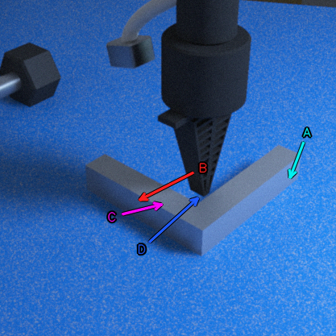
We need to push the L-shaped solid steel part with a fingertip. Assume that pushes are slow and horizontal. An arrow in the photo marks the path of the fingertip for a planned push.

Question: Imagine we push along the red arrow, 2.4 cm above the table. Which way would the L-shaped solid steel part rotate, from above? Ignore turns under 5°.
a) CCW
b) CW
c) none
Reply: a
